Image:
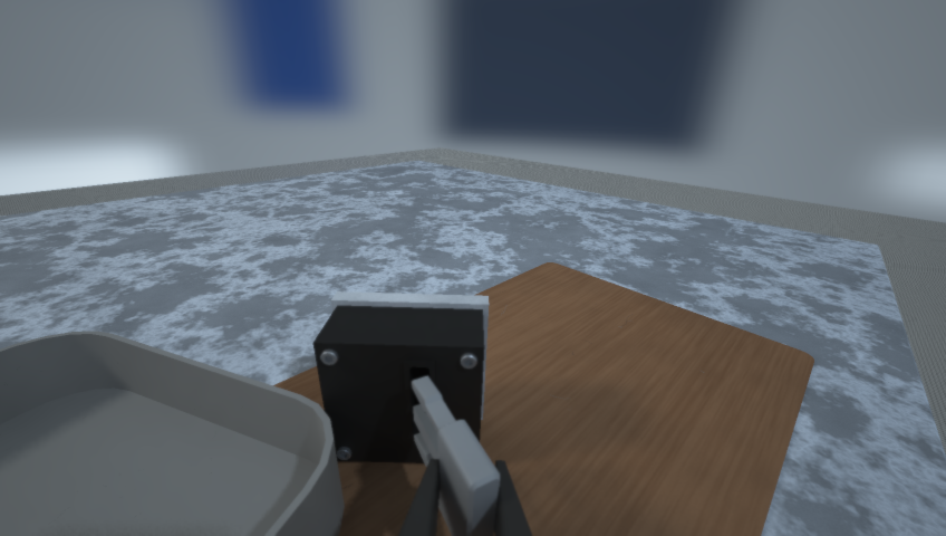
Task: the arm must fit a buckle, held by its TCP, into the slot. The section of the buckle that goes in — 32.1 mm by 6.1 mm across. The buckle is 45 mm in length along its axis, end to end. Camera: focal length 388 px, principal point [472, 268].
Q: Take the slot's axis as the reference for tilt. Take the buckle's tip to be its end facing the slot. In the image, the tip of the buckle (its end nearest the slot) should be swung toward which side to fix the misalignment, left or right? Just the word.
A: right
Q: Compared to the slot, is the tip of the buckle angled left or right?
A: Left.
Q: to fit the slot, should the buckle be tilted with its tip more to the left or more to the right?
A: right
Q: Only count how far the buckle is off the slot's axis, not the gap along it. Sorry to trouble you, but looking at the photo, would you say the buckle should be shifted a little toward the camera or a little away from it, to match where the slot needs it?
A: away
